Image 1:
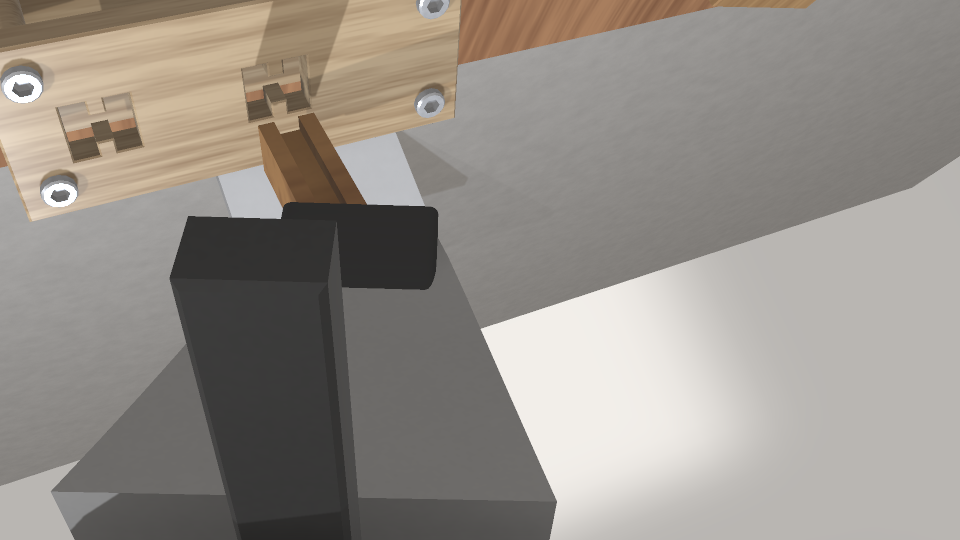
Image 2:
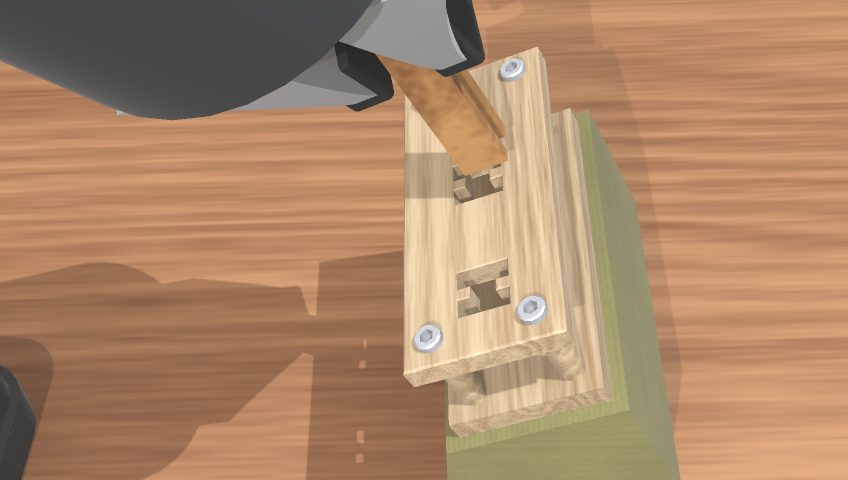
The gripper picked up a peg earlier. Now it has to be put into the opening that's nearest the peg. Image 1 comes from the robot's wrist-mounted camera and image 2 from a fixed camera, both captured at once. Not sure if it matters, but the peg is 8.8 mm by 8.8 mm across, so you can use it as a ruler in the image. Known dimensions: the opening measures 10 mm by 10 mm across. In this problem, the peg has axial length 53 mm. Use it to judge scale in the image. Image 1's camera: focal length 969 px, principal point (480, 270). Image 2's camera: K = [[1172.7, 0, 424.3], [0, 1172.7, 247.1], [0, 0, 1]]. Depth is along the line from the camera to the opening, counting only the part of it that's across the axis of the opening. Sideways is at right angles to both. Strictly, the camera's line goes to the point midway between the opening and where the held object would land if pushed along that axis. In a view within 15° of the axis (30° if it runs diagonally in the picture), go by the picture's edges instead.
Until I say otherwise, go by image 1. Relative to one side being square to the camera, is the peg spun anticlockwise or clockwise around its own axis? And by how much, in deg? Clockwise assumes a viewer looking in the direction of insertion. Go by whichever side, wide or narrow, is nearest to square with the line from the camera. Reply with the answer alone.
17° clockwise
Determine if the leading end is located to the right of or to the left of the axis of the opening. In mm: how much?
2.3 mm left
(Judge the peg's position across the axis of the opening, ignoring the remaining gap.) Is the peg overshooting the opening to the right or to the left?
left
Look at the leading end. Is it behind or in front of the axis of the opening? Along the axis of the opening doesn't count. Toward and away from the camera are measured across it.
Behind
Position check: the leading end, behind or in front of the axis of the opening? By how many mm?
4.3 mm behind
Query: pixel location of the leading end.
(288, 141)
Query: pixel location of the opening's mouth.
(278, 89)
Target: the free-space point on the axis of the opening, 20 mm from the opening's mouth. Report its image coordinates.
(320, 169)
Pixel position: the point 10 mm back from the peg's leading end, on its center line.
(309, 180)
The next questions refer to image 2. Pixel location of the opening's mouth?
(476, 178)
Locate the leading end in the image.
(485, 151)
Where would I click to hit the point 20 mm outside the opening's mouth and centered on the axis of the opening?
(433, 111)
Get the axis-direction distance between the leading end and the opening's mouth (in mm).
7.1
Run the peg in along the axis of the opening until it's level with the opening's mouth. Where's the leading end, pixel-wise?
(499, 174)
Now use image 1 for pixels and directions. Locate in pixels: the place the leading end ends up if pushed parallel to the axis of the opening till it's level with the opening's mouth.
(275, 114)
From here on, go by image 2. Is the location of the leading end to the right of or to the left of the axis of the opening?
Right
